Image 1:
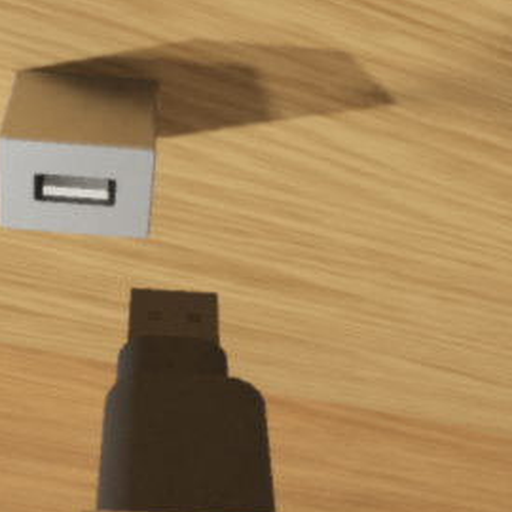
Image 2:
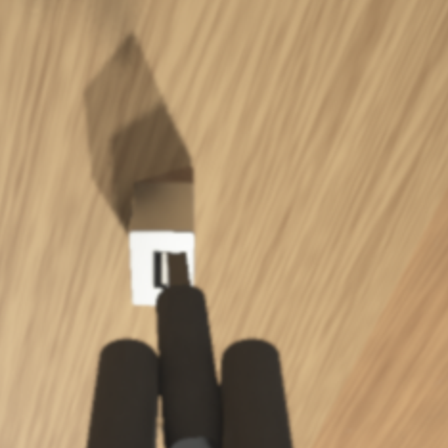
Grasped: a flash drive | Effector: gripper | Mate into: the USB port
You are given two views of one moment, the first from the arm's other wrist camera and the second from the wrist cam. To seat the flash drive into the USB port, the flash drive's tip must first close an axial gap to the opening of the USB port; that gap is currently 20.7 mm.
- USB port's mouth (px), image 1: (74, 190)
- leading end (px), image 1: (173, 301)
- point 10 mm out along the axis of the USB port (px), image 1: (69, 226)
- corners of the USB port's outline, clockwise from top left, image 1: (33, 172), (116, 179), (115, 207), (33, 201)
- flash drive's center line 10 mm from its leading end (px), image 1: (172, 351)
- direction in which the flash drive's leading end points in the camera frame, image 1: [0.01, -0.67, 0.74]
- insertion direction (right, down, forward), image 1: [0.00, -0.62, 0.79]
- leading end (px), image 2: (176, 273)
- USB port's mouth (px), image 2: (162, 270)
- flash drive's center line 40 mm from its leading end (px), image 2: (191, 420)
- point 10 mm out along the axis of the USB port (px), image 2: (160, 296)
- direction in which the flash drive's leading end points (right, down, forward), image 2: [-0.08, -0.61, 0.79]
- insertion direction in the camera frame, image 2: [0.00, -0.62, 0.79]
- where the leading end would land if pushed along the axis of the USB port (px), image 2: (178, 219)
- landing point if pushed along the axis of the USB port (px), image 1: (173, 220)

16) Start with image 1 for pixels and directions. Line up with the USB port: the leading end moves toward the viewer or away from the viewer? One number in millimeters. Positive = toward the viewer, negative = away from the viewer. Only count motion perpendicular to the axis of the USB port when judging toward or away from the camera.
3.8

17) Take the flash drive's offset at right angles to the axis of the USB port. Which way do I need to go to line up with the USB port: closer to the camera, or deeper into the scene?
Closer to the camera.

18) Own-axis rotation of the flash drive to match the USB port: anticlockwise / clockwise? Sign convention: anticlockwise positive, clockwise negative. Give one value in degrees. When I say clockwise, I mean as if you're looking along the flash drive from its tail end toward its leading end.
-1

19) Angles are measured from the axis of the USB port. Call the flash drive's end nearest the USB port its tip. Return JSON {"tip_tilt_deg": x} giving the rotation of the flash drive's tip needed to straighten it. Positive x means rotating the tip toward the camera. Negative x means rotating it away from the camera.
{"tip_tilt_deg": -4}

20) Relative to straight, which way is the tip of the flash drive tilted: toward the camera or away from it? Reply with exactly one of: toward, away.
toward
